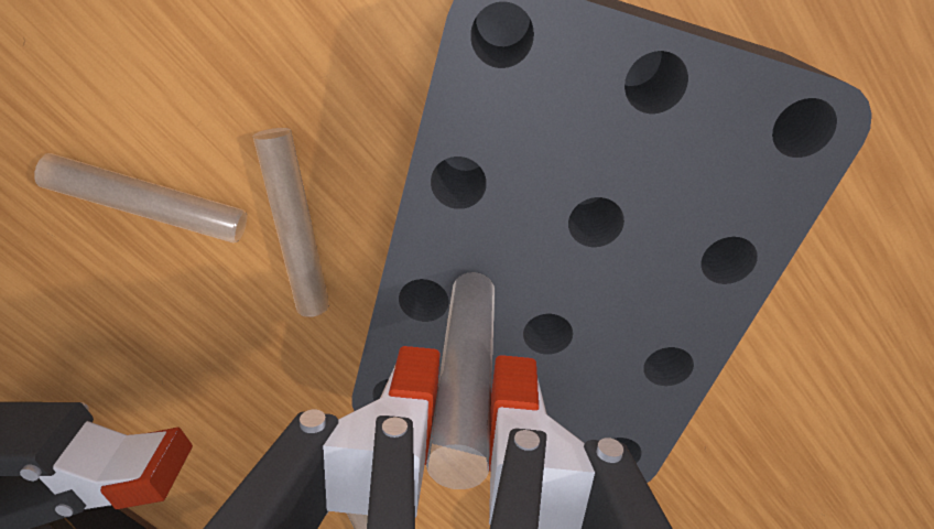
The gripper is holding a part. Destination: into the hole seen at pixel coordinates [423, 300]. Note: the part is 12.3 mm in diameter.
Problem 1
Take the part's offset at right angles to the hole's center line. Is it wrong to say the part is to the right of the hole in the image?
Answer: No
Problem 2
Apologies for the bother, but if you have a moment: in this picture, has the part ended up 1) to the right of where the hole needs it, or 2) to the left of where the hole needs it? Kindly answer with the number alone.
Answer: 1
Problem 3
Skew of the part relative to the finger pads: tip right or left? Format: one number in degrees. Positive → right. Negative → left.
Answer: 0
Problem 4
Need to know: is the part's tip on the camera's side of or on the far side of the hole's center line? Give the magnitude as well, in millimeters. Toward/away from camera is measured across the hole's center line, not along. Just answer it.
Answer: 9.2 mm to the camera's side
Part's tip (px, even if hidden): (473, 288)
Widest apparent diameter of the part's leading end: 38 px
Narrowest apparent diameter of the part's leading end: 32 px
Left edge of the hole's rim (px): (398, 296)
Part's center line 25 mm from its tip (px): (469, 339)
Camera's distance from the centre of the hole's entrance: 18.9 cm
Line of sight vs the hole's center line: 33°
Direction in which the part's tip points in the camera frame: [0.06, -0.48, 0.88]
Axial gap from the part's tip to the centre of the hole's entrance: 3.7 mm
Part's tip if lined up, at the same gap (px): (422, 307)
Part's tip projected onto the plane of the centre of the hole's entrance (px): (474, 282)
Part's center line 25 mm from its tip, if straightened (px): (469, 339)
